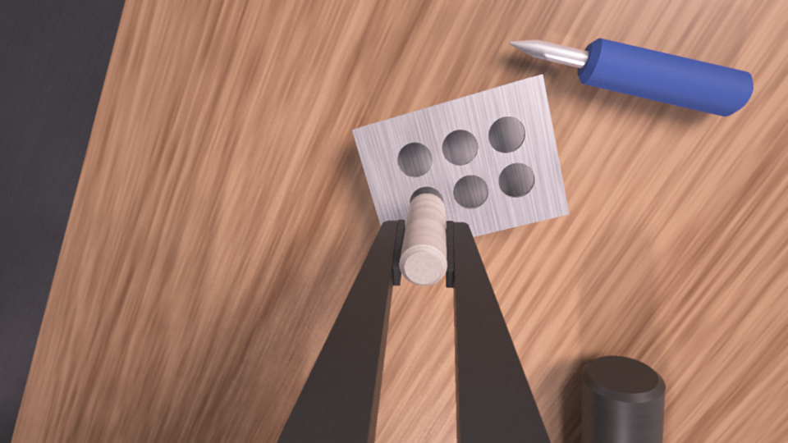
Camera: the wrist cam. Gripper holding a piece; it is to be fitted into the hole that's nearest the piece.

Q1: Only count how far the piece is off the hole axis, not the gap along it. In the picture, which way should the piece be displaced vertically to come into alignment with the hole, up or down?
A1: Down
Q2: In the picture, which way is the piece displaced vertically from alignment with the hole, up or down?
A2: Up
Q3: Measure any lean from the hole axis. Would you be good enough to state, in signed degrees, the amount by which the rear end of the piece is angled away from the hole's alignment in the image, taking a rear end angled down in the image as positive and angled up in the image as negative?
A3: +8.5°
